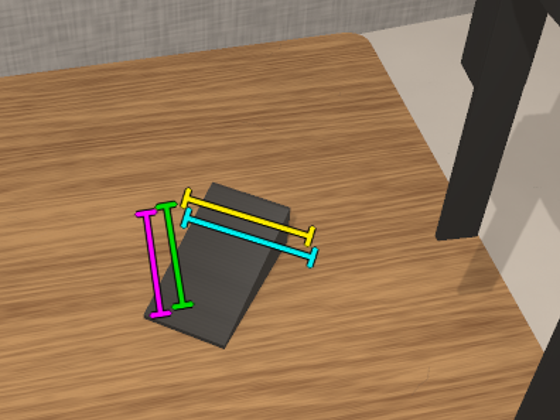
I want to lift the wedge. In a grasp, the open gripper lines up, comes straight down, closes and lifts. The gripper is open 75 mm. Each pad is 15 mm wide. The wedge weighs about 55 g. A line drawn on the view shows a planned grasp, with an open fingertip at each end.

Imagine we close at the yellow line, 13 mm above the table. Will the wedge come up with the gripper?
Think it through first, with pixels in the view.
Open fingertips: (186, 198) and (309, 236)
Way in: clear.
The fingers overlap it by 14 mm from their tips.
Width at the pads: 46 mm
Once gripped, the pads press on it head-on.
Weight: about 55 g
Center of mass: (227, 253), 28 mm horizontally from the middle of where it's gripped
The pads can hold that.
Answer: Yes.
